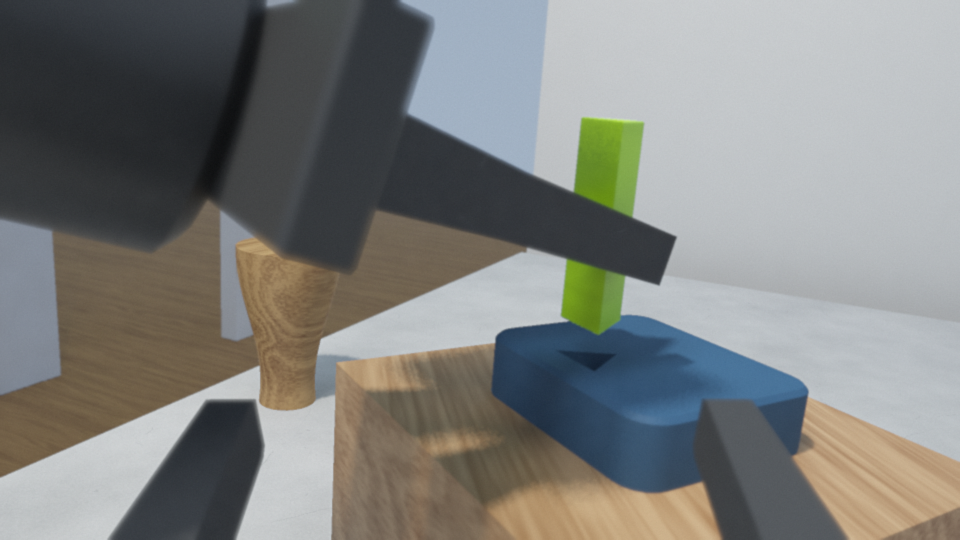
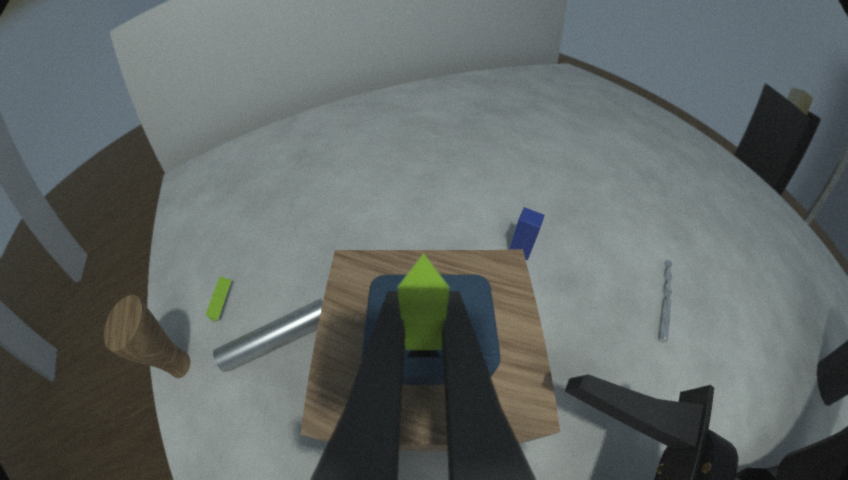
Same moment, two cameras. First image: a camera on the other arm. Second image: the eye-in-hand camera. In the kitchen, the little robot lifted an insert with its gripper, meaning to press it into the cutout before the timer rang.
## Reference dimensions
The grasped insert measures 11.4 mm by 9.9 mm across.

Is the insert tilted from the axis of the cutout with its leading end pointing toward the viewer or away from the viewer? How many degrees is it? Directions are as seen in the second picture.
0 deg
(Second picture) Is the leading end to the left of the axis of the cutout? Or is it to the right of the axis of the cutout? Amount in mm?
0 mm
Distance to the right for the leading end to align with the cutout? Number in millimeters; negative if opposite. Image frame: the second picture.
0
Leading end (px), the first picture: (592, 324)
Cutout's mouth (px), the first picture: (588, 358)
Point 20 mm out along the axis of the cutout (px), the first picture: (600, 254)
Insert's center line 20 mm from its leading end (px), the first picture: (605, 218)
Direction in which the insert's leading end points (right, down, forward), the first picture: [-0.07, 0.97, 0.23]
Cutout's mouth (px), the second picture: (423, 348)
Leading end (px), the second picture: (423, 341)
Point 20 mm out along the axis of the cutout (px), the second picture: (423, 323)
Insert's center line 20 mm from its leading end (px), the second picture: (423, 312)
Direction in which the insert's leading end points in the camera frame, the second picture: [0.00, 0.68, 0.74]
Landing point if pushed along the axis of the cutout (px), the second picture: (423, 348)
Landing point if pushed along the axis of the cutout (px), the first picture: (589, 358)
